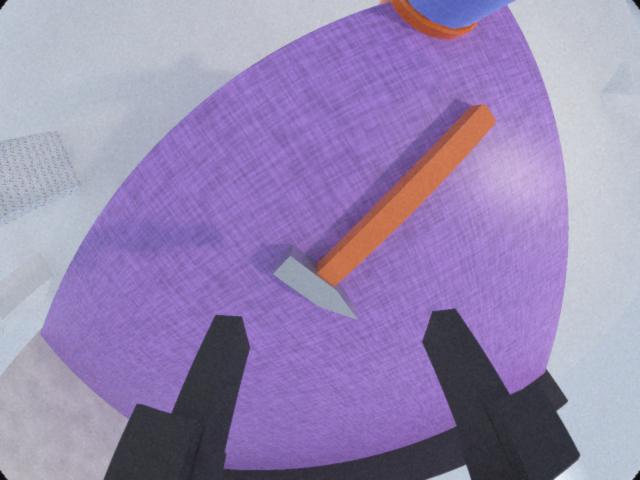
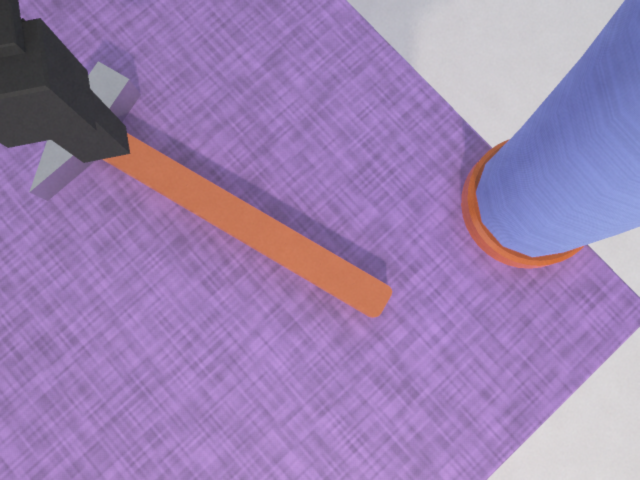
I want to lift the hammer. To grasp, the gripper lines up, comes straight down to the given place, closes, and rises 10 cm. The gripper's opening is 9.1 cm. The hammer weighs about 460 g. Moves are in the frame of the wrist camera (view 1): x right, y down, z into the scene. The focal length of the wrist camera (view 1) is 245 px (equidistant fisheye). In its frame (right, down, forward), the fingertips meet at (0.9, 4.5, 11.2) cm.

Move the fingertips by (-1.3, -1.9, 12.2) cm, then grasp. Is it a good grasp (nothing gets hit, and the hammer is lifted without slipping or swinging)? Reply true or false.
true
